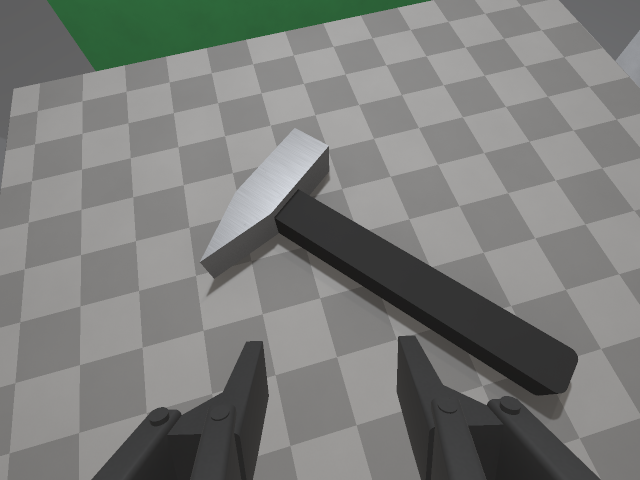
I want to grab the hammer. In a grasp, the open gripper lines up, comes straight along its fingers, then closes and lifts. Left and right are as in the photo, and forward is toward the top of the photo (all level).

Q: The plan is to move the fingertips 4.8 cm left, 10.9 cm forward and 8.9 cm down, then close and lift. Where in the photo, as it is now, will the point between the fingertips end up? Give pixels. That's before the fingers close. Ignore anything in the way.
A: [260, 218]

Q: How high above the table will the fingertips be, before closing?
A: 2.2 cm

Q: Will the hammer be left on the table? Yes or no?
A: Yes

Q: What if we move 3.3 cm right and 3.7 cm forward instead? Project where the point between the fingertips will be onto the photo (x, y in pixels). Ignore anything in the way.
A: [415, 266]

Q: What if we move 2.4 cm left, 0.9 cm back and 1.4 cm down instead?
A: [268, 397]

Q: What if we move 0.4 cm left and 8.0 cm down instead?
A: [325, 385]

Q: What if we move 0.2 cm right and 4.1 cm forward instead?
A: [334, 256]

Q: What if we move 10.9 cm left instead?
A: [22, 368]

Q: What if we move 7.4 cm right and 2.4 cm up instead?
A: [596, 355]

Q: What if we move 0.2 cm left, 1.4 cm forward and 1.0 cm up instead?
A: [325, 318]

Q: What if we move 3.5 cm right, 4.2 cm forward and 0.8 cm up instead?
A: [424, 244]
